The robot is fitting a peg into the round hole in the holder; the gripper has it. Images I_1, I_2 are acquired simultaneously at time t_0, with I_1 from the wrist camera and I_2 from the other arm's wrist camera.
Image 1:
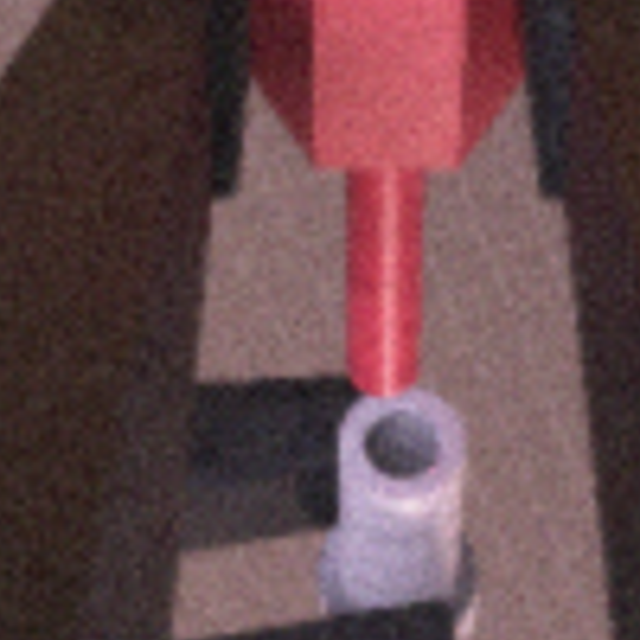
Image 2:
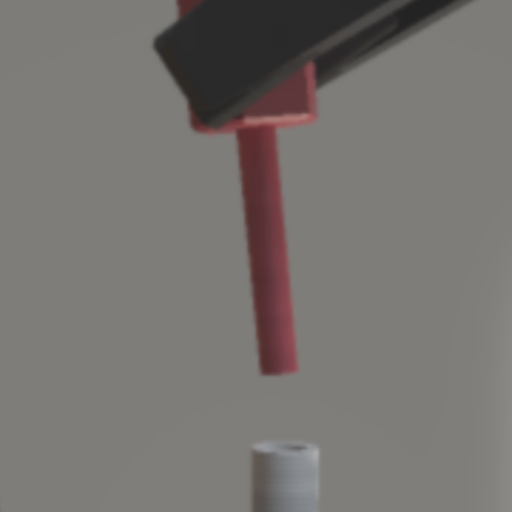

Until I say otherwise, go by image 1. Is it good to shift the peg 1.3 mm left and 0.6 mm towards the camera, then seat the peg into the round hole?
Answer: Not yet. That move goes the wrong way. Tilt the peg's rear end 6.3° towards the camera, pivoting on its tip. Move the peg 1.3 mm right and 0.6 mm towards the camera. Then slide it straight in.
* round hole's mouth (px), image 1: [402, 442]
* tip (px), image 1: [383, 366]
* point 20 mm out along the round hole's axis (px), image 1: [407, 278]
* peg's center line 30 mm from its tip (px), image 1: [387, 35]
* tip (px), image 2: [279, 372]
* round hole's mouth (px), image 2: [285, 447]
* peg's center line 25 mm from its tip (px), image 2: [256, 140]
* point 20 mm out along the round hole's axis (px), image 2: [287, 268]
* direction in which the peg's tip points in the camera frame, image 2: [0.10, 0.96, 0.26]
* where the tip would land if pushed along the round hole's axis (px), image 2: [278, 449]
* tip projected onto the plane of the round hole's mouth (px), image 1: [381, 433]
